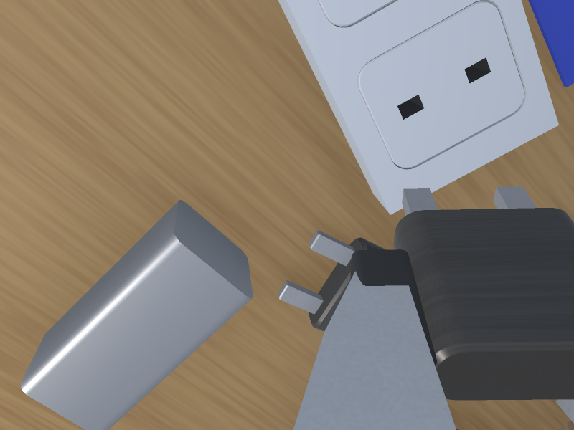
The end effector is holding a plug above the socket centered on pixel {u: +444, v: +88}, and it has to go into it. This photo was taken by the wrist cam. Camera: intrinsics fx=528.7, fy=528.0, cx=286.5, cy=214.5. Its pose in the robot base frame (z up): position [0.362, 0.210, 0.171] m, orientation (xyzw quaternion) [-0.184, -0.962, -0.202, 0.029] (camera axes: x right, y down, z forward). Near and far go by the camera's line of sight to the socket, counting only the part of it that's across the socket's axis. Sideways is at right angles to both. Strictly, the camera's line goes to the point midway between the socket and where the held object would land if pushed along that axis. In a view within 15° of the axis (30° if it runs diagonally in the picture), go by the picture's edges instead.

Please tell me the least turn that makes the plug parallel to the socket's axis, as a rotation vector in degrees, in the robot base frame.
[10, -12, 0]

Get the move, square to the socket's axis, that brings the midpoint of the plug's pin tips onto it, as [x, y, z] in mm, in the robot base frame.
[-15.2, -14.6, 0.0]

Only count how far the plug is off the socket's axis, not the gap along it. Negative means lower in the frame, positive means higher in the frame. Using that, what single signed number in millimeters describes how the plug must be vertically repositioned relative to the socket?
+21.0 mm

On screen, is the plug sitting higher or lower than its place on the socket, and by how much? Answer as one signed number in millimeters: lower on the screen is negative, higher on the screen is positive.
-21.0 mm

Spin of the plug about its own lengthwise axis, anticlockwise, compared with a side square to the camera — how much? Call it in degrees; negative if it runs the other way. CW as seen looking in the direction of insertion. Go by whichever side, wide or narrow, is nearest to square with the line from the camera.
-28

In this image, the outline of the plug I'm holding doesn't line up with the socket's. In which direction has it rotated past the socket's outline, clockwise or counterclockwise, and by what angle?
Clockwise, 25°.

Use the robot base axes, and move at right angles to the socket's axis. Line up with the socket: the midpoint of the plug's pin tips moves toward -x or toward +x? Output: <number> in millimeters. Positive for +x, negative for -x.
-15.2

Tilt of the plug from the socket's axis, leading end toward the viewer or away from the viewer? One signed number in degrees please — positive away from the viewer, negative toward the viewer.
1

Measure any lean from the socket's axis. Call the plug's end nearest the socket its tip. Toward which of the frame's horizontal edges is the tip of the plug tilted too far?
Toward the top edge

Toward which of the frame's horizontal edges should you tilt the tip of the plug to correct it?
Toward the bottom edge

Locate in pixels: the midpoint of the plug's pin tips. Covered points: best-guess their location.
(461, 193)

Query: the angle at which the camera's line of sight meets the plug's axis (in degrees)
37

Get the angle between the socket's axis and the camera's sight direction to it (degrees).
25

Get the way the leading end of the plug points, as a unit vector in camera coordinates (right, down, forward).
[0.01, -0.58, 0.81]

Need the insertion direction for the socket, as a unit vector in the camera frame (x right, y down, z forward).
[-0.13, -0.38, 0.92]

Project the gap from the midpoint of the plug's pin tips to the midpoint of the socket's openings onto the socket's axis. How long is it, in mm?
37.5 mm

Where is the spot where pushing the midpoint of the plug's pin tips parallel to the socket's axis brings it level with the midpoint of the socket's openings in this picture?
(408, 152)
